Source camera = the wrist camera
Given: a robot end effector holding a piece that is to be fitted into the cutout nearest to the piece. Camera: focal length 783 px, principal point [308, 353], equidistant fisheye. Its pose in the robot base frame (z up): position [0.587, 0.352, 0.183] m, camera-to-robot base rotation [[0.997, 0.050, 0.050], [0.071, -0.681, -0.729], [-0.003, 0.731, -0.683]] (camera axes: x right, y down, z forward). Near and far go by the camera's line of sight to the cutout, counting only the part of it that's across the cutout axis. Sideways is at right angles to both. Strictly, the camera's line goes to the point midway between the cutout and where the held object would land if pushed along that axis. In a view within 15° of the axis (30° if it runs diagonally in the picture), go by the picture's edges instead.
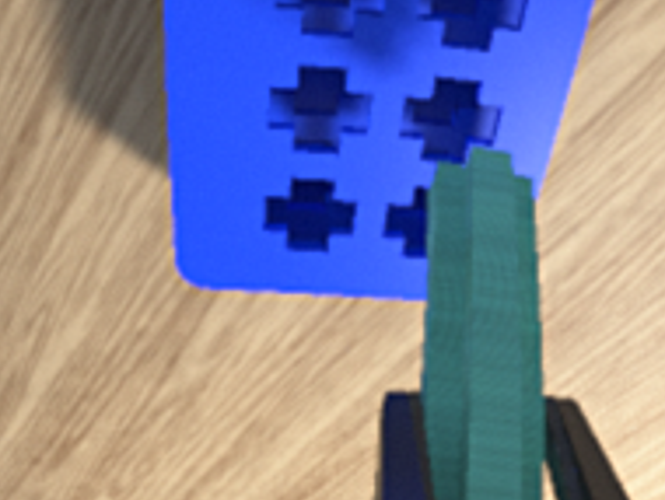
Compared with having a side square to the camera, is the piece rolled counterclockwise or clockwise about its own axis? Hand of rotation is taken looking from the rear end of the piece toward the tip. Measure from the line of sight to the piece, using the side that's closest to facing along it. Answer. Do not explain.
clockwise

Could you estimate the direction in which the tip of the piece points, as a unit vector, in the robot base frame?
[0.10, 0.24, -0.97]

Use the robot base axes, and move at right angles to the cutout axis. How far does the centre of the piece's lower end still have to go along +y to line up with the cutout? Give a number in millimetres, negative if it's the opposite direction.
0.3

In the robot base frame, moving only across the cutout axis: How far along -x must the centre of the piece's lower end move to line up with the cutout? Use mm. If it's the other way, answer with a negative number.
2.9

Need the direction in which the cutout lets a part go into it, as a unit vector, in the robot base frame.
[0.00, 0.00, -1.00]

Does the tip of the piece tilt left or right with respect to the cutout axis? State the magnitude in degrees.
11 degrees right

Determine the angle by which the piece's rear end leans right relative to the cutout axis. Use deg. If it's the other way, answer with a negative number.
-11

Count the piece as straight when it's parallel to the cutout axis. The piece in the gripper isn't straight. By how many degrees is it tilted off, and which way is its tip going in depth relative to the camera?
10°, tip toward the camera
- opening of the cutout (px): [450, 121]
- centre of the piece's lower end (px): [480, 182]
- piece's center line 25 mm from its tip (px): [482, 286]
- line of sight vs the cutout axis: 31 degrees
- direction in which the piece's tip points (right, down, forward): [0.12, -0.86, 0.49]
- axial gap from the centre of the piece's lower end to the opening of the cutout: 22.6 mm
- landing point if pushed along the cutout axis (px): [463, 124]
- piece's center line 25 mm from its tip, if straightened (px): [504, 265]
